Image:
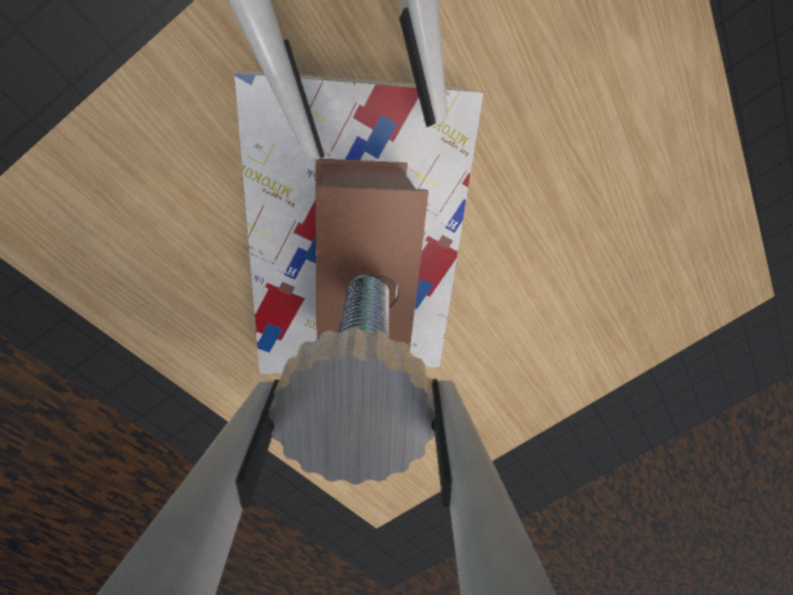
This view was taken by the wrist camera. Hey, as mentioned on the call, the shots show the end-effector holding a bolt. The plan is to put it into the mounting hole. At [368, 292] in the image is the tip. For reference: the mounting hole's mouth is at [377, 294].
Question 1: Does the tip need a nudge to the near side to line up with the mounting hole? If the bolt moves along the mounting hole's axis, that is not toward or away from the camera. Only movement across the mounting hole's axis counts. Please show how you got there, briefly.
Tip at [368, 292], mounting hole at [377, 294]
Gap along the axis ≈ 7.5 mm
Pushed straight in, it lands at [366, 285]
Its miss has a component of 11.4 px to the near side
Scale that way ≈ 1.82 px/mm
Offset = 11.4 / 1.82 = 6.3 mm
Final answer: no
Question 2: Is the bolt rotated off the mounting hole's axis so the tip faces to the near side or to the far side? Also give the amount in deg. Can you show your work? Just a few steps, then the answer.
If it were straight, the bolt would be seen about 30° from end-on
It's seen about 26° from end-on
Its rear end leans 30 - 26 = 4° to the near side, so its tip points to the far side
Final answer: 4° to the far side
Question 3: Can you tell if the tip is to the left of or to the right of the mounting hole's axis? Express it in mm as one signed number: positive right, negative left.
-4.3
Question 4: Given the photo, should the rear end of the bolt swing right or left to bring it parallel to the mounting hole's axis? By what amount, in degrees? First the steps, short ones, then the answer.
Tip at [368, 292]
50 mm back along its center line: [361, 353]
If it were straight, that would be at [382, 358]
The difference has a component of 19.5 px left
At about 2.76 px/mm, that's 19.5 / 2.76 = 7.1 mm
Its rear end leans asin(7.1 / 50) = 8° that way, so its tip points right
Final answer: 8° right
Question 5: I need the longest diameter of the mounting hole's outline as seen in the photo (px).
43
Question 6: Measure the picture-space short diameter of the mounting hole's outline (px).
37
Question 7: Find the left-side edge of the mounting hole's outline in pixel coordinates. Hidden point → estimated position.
[356, 299]
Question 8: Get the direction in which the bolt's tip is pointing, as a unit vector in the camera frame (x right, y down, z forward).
[-0.01, -0.45, 0.90]
